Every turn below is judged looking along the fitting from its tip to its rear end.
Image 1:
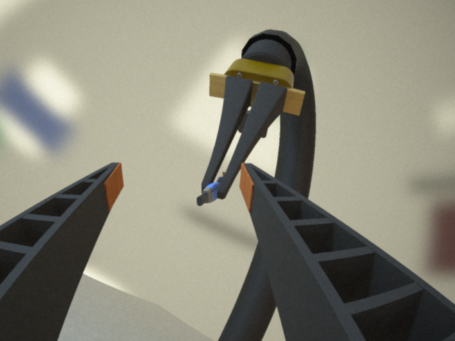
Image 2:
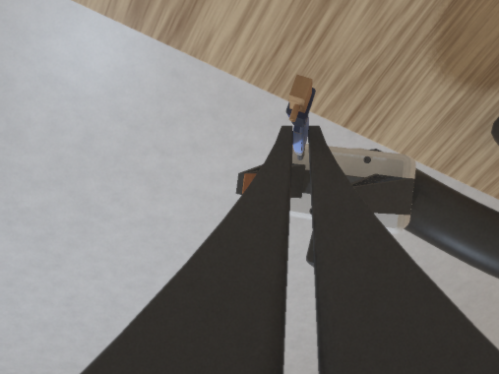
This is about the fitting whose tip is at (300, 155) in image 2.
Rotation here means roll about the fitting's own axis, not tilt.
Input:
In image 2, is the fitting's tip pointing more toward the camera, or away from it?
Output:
away

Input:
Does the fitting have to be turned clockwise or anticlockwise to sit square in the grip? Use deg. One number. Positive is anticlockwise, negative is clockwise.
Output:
-18
